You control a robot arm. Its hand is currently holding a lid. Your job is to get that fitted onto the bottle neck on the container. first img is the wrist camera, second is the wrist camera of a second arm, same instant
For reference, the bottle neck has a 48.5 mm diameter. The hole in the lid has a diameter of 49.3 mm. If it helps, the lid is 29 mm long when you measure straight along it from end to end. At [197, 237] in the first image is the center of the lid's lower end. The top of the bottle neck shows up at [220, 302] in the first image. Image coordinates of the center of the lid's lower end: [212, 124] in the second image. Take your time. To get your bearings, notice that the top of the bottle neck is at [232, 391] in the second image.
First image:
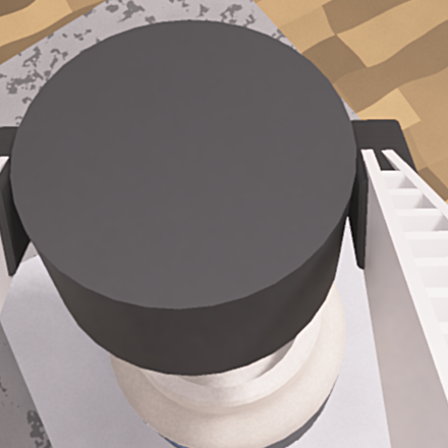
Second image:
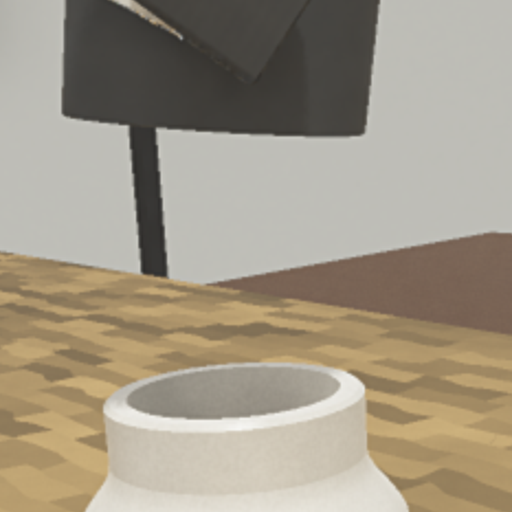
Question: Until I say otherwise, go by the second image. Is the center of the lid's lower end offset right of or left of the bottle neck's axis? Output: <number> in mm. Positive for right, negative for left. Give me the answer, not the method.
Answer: -0.3
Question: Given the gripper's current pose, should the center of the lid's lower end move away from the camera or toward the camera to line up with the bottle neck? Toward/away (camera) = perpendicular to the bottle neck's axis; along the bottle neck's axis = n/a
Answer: Toward
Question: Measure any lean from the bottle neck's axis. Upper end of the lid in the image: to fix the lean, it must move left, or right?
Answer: left
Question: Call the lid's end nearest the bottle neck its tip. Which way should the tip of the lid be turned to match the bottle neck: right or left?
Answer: Right
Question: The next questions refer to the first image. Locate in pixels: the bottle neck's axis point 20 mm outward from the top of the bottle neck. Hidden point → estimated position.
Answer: [215, 278]
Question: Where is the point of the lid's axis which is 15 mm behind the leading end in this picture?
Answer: [191, 195]
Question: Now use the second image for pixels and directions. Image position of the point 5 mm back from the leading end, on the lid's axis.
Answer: [215, 94]
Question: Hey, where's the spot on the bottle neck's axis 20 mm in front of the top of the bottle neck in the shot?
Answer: [225, 283]
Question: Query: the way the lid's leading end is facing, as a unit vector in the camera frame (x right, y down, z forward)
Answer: [-0.06, 0.94, 0.34]
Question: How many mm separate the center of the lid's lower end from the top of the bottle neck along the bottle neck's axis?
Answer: 47.5 mm
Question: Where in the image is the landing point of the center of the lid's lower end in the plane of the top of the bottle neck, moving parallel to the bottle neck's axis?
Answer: [231, 389]
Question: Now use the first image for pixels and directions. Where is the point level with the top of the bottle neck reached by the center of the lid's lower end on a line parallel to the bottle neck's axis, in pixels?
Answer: [214, 303]
